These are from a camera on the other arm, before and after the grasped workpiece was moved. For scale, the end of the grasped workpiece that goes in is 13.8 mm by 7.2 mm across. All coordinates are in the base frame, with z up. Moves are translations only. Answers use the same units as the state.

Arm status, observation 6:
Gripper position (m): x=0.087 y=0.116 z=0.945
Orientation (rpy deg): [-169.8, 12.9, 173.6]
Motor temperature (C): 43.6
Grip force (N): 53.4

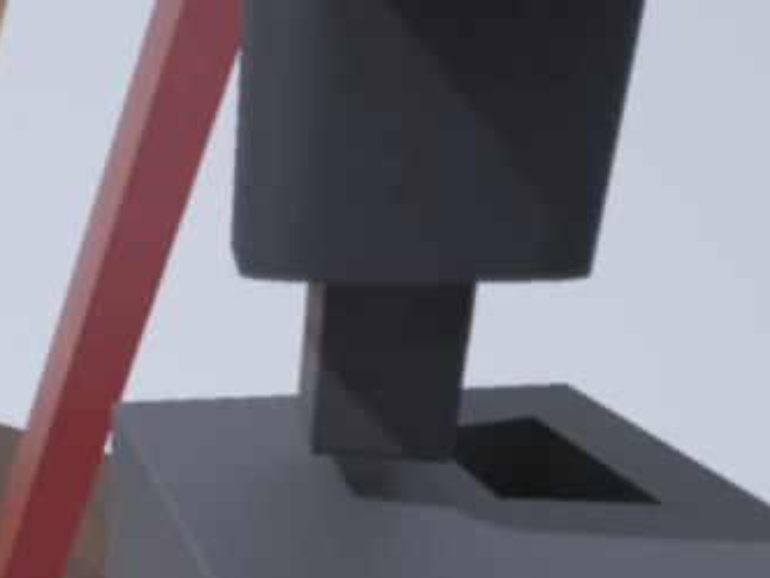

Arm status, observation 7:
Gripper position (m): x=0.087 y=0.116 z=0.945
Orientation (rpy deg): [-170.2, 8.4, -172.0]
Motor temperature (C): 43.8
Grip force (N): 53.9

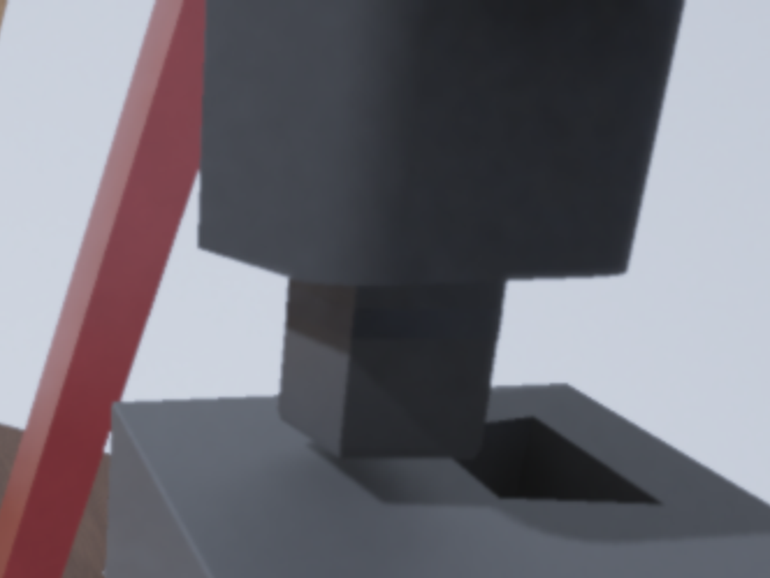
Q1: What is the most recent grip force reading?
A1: 53.9 N
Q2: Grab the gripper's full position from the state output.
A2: x=0.087 y=0.116 z=0.945
